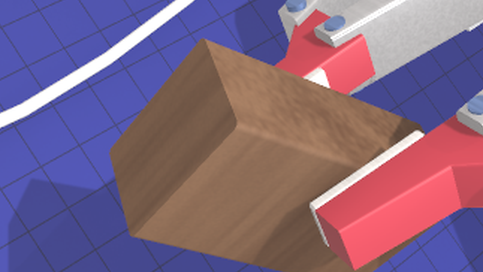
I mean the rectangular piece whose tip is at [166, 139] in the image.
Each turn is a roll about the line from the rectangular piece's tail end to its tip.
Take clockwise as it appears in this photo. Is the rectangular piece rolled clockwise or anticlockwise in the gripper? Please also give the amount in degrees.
clockwise, 21°
